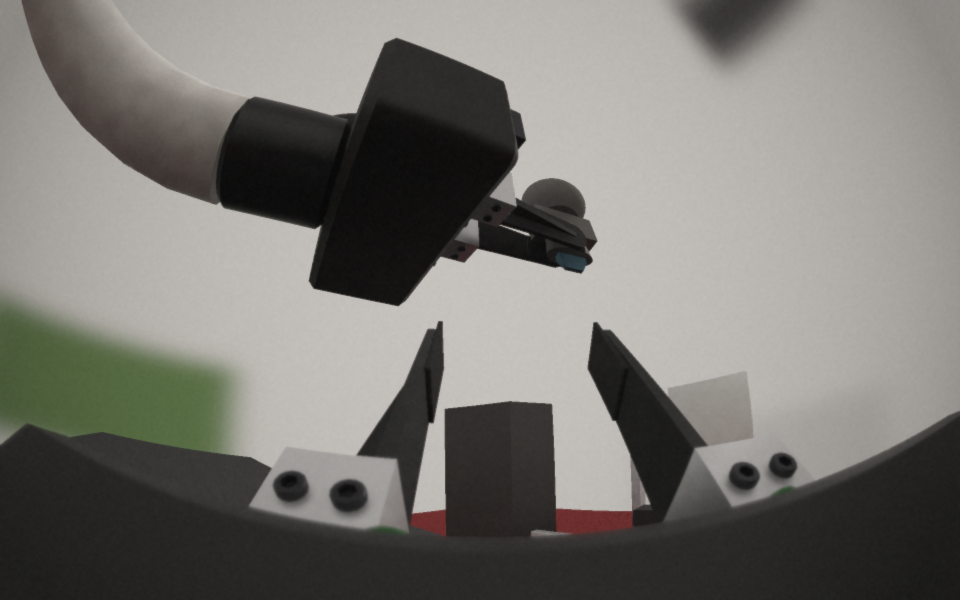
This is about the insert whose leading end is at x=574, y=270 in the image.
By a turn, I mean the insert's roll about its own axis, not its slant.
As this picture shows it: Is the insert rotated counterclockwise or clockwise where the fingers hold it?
Counterclockwise
